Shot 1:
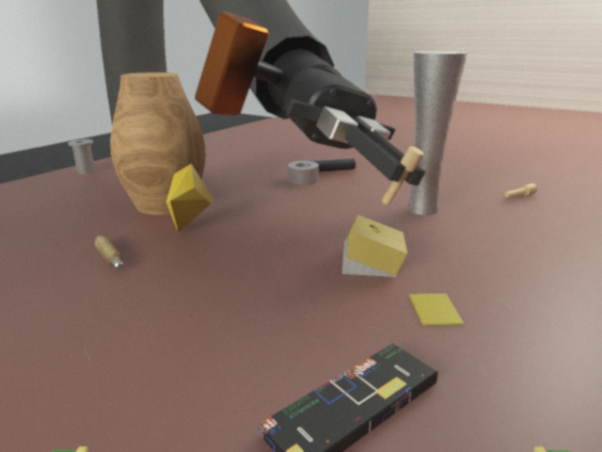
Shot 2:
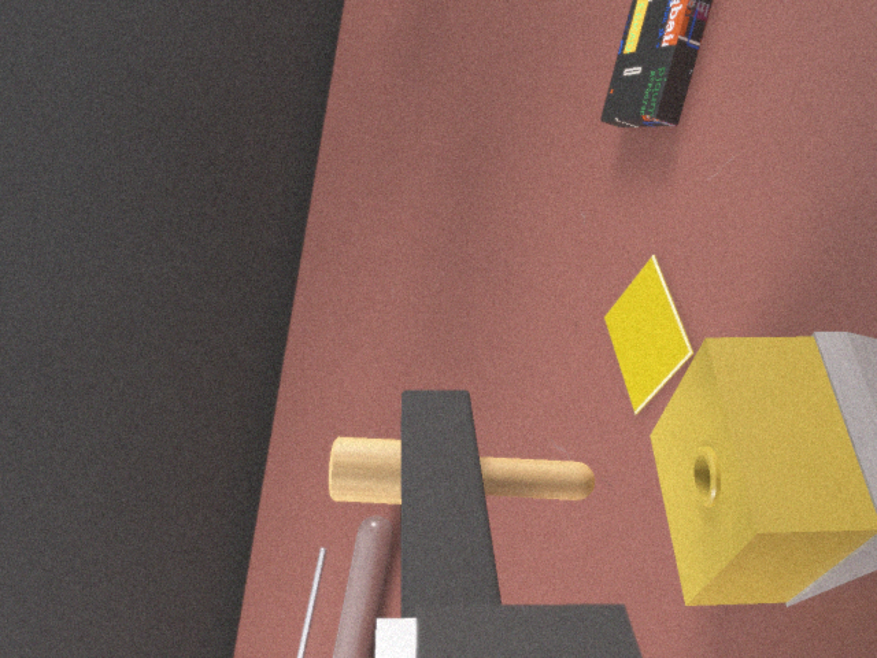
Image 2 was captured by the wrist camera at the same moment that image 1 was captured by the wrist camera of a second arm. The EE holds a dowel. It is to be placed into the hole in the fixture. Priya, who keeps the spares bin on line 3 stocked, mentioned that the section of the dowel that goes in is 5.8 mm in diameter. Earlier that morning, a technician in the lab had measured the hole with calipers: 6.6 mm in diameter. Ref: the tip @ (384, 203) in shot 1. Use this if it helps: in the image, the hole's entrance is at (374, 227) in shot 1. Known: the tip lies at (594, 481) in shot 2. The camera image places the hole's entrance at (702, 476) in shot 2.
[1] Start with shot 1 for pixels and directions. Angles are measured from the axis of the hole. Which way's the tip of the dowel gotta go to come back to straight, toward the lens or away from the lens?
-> Toward
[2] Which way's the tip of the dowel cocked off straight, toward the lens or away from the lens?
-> Away
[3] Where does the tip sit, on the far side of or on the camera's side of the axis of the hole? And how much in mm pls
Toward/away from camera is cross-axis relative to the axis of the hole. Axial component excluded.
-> far side, 0.6 mm
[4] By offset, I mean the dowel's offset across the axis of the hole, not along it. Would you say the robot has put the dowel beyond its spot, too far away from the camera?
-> Yes
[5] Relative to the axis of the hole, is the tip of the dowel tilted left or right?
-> left
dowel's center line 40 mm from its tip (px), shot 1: (416, 150)
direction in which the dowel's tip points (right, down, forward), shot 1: [-0.39, 0.77, 0.51]
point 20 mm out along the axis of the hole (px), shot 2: (575, 479)
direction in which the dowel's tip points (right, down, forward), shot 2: [1.00, 0.04, -0.04]
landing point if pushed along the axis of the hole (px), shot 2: (703, 479)
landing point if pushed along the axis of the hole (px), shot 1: (373, 226)
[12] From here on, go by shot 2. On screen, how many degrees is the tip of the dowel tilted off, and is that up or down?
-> 4°, down
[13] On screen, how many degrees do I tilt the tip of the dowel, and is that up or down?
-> 4°, up
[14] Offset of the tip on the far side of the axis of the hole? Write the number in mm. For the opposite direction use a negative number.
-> -0.7
